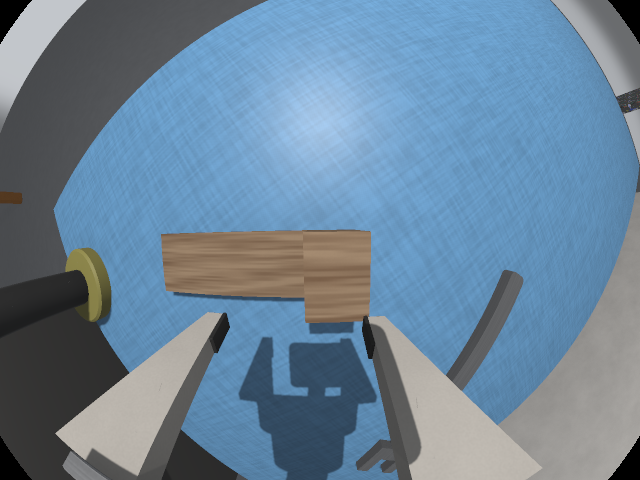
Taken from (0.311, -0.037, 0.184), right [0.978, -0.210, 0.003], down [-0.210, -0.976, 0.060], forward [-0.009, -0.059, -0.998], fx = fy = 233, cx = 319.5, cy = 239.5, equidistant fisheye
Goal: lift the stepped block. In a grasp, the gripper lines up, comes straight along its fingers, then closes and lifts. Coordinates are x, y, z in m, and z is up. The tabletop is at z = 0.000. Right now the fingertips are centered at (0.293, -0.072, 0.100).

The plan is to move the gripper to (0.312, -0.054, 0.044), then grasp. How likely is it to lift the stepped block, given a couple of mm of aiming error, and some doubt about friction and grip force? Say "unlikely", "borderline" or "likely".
likely

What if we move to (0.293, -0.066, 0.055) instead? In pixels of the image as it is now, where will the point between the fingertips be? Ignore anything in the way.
(299, 282)

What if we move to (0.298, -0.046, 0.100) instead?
(291, 256)

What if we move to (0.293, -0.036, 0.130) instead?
(245, 236)

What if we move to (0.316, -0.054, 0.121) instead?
(350, 280)

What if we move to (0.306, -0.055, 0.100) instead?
(315, 274)

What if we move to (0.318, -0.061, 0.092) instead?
(349, 278)

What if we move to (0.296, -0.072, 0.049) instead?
(307, 288)

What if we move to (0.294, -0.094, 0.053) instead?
(311, 324)
